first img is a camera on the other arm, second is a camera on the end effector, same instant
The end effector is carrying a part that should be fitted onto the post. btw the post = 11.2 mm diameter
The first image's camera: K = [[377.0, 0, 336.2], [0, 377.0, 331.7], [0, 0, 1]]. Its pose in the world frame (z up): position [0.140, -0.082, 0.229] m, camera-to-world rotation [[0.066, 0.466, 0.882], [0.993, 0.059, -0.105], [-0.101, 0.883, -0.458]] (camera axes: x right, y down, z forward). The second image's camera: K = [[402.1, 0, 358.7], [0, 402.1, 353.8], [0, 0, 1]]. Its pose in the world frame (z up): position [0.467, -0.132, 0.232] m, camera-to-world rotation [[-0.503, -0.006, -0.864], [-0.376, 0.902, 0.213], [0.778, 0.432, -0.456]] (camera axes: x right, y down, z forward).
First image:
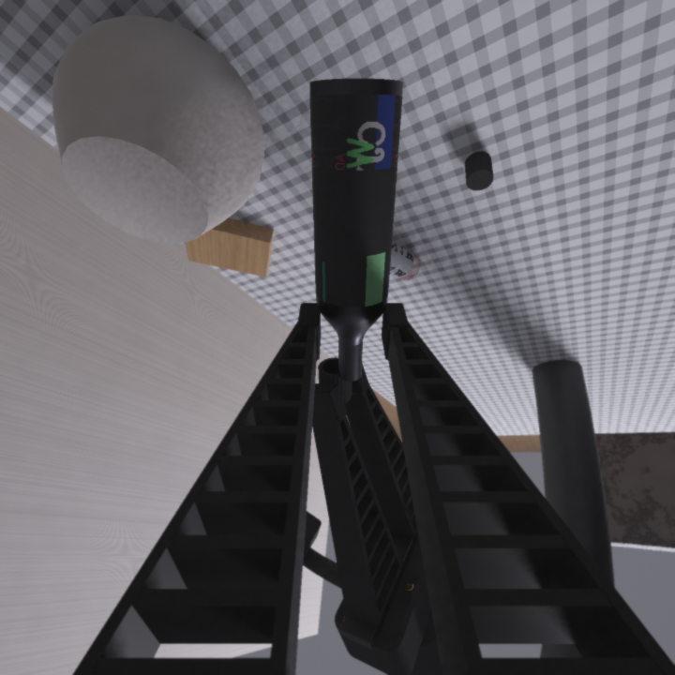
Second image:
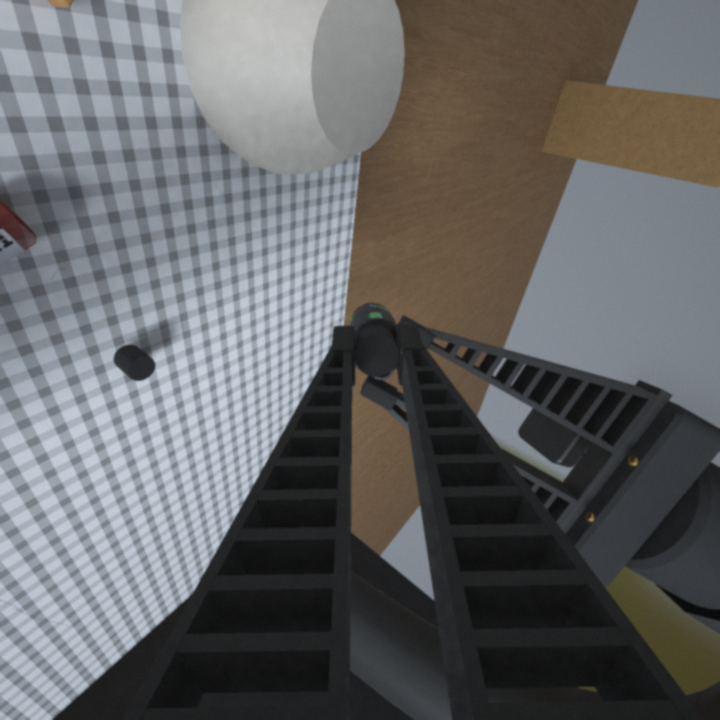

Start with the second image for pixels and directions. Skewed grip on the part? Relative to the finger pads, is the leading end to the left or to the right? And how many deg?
0°

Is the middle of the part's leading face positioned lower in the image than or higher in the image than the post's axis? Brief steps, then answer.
Leading end at [374, 345], post at [381, 367]
Gap along the axis ≈ 0.3 mm
Pushed straight on, it lands at [374, 345]
Its miss has a component of 22.7 px toward the top of the picture
Scale that way ≈ 2.26 px/mm
Offset = 22.7 / 2.26 = 10.0 mm
=> higher

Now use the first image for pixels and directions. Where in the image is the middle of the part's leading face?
[334, 366]

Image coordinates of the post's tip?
[350, 374]

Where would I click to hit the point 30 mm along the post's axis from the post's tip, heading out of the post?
[349, 421]

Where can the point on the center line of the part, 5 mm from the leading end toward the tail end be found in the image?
[335, 374]

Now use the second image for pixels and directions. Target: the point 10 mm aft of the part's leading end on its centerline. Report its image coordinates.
[375, 350]

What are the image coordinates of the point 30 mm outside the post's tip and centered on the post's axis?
[386, 389]

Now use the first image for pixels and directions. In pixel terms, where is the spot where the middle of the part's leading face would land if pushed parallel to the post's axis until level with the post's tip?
[334, 366]

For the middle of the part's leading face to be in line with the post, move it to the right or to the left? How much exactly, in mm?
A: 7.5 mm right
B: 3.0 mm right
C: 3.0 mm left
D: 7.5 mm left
A

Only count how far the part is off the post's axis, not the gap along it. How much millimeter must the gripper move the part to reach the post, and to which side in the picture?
7.5 mm to the right
